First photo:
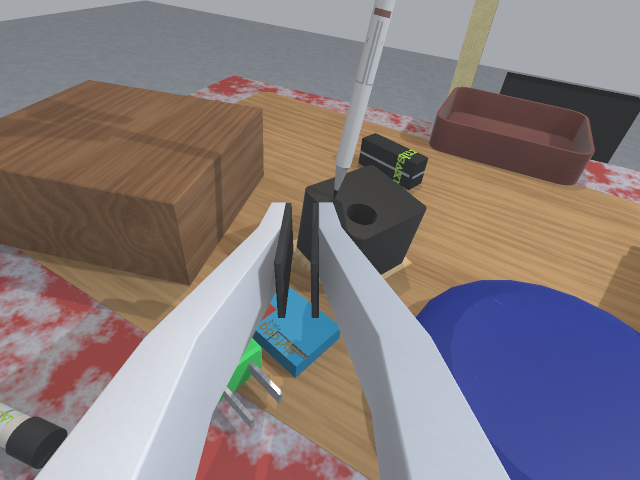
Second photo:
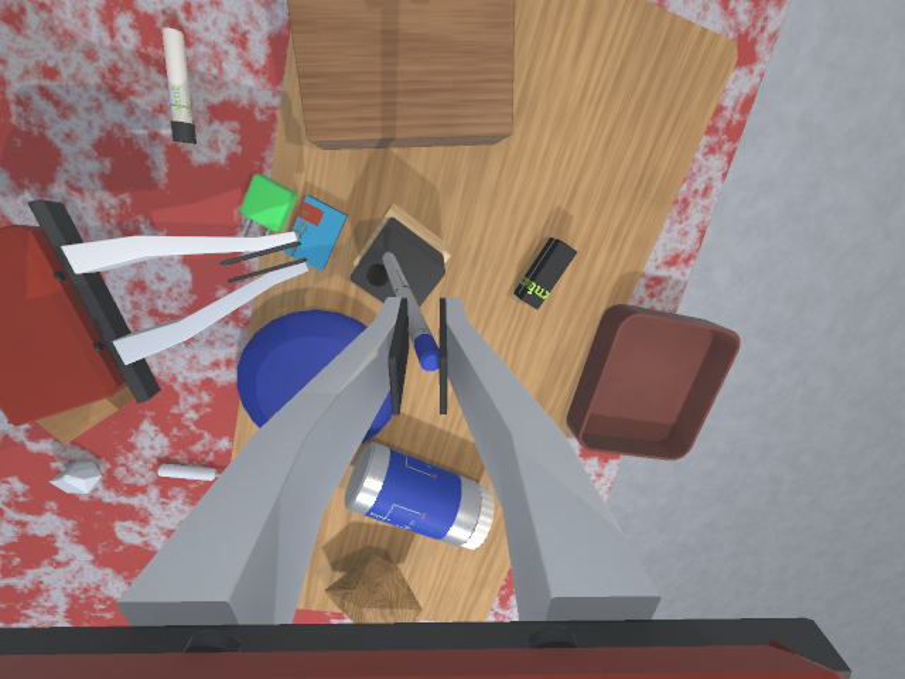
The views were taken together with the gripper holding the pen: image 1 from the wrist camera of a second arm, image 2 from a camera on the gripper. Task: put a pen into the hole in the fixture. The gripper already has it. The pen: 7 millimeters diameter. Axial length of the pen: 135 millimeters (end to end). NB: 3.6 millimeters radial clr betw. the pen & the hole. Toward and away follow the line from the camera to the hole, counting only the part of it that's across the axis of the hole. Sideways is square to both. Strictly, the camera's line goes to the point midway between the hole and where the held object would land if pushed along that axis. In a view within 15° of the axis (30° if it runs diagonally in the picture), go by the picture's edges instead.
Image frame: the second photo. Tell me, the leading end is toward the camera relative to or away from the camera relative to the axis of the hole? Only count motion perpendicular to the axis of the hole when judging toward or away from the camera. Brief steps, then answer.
The second photo: leading end at (386, 251), hole at (377, 275)
The first photo: leading end at (334, 197), hole at (361, 213)
Let g be the gap along the axis, d the offset away from the second photo's camera, and s the offset to the right in the second photo
s ≈ -1.1 mm
In the second photo it looks -14.6 mm out along the axis: 0.31 g + 0.95 d + 0.01 s = -14.6
In the first photo it looks 3.8 mm out along the axis: 0.78 g - 0.28 d + 0.57 s = 3.8
Solving: g = 0.1 mm, d = -15.4 mm
Final answer: Toward

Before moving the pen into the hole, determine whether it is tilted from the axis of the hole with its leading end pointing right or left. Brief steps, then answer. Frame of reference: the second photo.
Leading end at (386, 251)
50 mm back along its center line: (396, 276)
If it were straight, that would be at (375, 276)
The difference has a component of 19.5 px right
At about 2.13 px/mm, that's 19.5 / 2.13 = 9.2 mm
Its tail end leans asin(9.2 / 50) = 11° that way, so its leading end points left
Final answer: Left
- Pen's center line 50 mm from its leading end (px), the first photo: (363, 85)
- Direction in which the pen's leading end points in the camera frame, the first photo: [-0.21, 0.81, 0.54]
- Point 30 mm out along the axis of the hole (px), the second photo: (370, 291)
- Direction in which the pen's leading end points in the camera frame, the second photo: [-0.23, -0.43, 0.87]
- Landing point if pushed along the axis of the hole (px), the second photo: (386, 251)
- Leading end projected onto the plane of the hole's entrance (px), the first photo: (334, 197)

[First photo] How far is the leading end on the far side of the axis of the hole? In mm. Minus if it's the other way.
6.5

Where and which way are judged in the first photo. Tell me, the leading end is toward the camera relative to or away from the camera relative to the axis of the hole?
Away
